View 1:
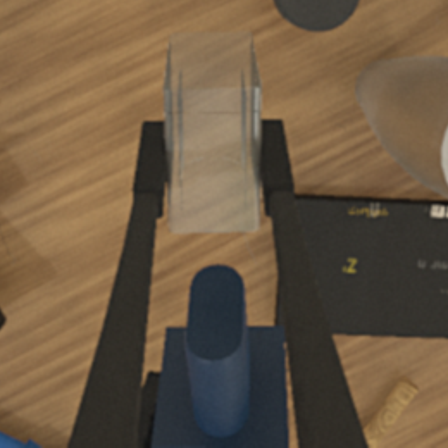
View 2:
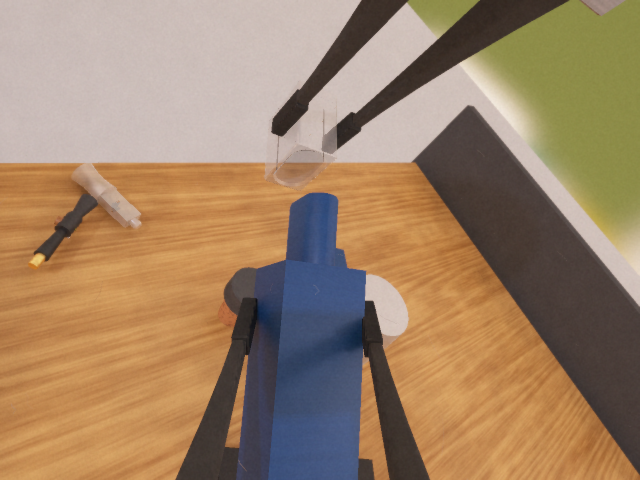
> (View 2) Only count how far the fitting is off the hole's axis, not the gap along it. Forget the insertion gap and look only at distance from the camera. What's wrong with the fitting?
Too close to the camera.
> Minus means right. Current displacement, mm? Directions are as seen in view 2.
-5.7 mm
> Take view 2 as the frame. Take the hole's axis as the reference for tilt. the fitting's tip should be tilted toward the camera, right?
no
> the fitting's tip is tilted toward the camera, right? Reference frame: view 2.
yes
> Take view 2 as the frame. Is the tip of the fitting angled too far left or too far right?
Too far right
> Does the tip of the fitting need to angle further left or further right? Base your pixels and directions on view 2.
Further left
